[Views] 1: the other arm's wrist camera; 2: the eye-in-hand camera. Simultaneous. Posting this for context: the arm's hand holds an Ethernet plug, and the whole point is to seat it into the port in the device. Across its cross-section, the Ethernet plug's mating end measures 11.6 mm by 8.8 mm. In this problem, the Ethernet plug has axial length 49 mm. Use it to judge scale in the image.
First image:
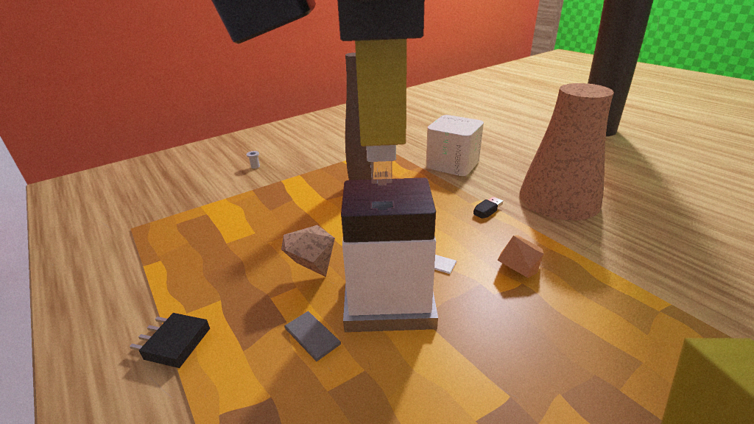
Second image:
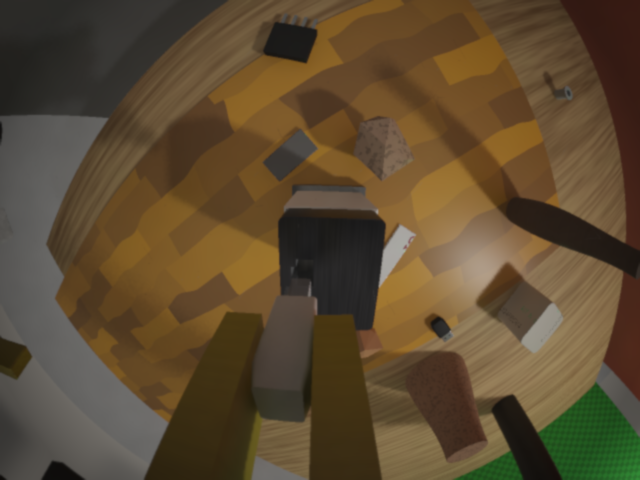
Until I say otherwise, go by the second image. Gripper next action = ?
It's lined up and straight, so slide it straight in.
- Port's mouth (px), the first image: (382, 204)
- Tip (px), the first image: (381, 180)
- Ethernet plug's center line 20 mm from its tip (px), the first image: (380, 148)
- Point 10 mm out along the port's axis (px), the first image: (382, 190)
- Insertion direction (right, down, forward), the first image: [0.03, 0.84, 0.54]
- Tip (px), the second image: (301, 292)
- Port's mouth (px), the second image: (304, 273)
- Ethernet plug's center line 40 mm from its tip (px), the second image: (285, 376)
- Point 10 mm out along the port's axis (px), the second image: (303, 284)
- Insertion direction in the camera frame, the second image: [0.02, -0.31, 0.95]
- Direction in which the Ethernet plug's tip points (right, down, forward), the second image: [0.04, -0.31, 0.95]
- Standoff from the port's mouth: 16.1 mm
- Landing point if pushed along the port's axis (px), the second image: (305, 273)
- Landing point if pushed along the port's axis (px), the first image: (382, 204)
